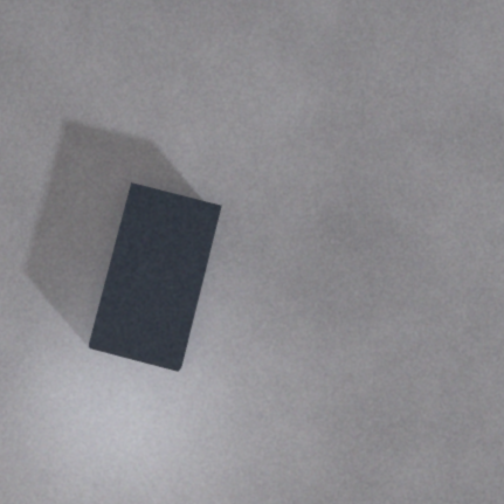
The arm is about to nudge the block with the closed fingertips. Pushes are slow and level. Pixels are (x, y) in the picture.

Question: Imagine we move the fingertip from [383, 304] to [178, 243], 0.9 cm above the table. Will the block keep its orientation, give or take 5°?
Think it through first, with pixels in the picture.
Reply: In the picture, it goes mostly left.
The center of mass is at [154, 277].
The push's line passes above the center of mass.
Pushing left, above the center of mass, turns it counterclockwise.
Answer: No.
